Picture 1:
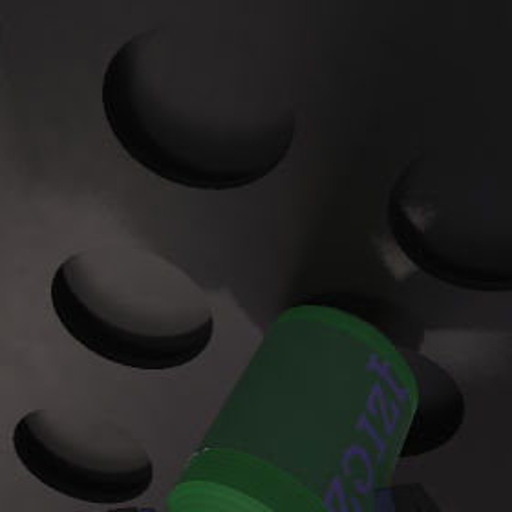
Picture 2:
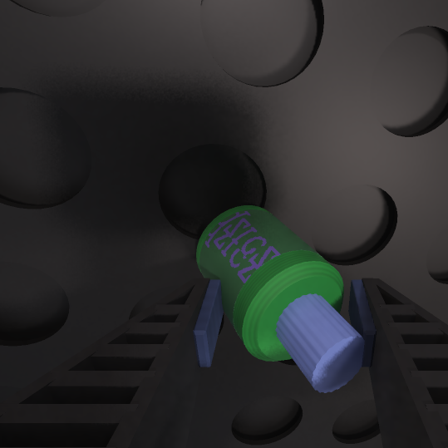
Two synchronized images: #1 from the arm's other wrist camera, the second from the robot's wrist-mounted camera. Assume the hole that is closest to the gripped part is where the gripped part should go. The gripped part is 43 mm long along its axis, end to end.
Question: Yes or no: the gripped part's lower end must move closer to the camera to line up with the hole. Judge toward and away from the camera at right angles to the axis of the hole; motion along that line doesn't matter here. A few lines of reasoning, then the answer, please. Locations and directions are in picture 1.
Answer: Picture 1: leading end at (346, 358), hole at (377, 401)
Picture 2: leading end at (237, 243), hole at (214, 195)
Let g be the gap along the axis, d the offset away from picture 1's camera, and s the offset to the right in picture 1
s ≈ -5.2 mm
In picture 1 it looks -5.0 mm out along the axis: 0.8 g + 0.6 d + 0.01 s = -5.0
In picture 2 it looks 12.7 mm out along the axis: 0.4 g - 0.92 d - 0.06 s = 12.7
Solving: g = 3.0 mm, d = -12.2 mm
Answer: No
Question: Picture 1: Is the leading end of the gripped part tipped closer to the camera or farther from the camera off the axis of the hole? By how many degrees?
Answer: 1° closer
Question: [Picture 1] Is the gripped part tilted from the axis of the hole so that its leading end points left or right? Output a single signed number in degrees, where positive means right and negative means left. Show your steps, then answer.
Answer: Leading end at (346, 358)
20 mm back along its center line: (285, 483)
If it were straight, that would be at (330, 497)
The difference has a component of 47.1 px left
At about 8.22 px/mm, that's 47.1 / 8.22 = 5.7 mm
Its back end leans asin(5.7 / 20) = 17° that way, so its leading end points right
Answer: 17
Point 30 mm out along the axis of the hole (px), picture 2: (222, 264)
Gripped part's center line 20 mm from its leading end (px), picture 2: (274, 286)
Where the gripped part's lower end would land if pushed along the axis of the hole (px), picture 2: (236, 237)
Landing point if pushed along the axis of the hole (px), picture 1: (348, 340)
